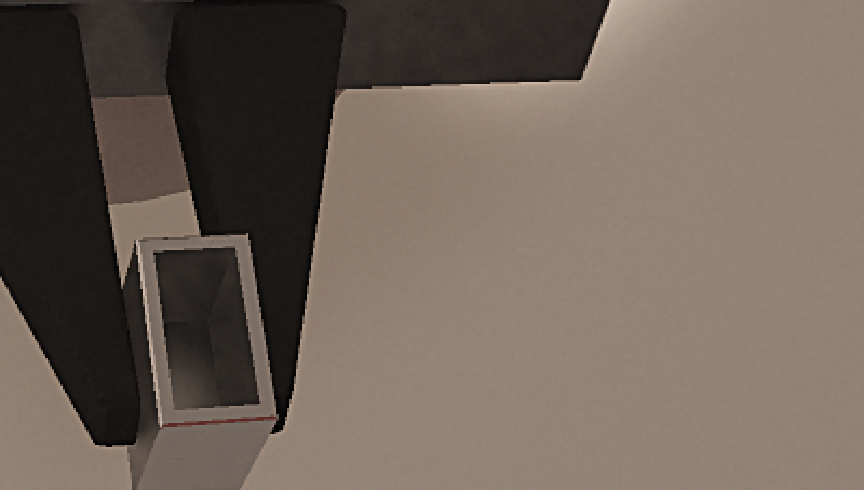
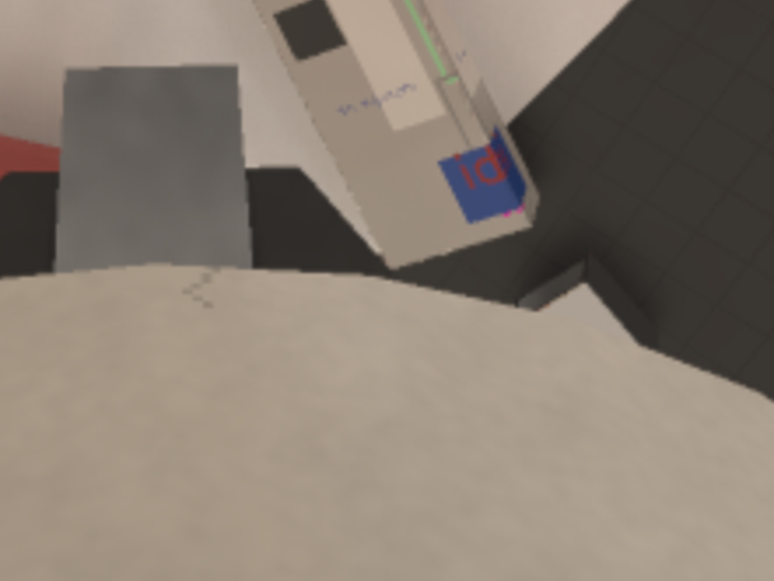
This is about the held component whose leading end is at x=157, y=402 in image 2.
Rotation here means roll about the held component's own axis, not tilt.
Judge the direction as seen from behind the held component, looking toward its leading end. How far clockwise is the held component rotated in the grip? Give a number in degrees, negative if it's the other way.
0

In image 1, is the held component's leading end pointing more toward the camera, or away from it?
toward
